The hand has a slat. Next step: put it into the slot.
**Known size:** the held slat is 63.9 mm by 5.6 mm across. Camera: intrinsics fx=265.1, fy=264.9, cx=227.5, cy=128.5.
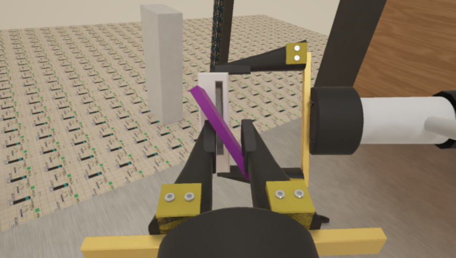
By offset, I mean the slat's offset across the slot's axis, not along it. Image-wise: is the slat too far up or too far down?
Too far down

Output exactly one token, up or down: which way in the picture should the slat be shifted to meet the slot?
up

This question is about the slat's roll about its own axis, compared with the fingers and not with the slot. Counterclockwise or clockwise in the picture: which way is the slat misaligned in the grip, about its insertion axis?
counterclockwise

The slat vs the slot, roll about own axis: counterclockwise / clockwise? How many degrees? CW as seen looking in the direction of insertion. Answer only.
counterclockwise, 31°

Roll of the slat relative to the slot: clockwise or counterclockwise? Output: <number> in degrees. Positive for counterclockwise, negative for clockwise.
31

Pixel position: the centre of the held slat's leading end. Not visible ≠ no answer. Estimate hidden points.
(221, 122)

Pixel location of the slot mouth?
(219, 118)

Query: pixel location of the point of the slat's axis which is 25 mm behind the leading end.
(221, 125)

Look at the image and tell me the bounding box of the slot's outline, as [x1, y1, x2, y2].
[215, 81, 223, 155]

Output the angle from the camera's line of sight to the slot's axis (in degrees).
4°

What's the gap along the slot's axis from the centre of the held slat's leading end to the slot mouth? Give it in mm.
Unclear when looking along the axis: roughly 0 to 20 mm. A side view would help.

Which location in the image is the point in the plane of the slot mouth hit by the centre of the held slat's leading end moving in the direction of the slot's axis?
(221, 122)

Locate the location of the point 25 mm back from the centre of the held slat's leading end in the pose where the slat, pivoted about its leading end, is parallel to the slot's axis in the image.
(222, 125)
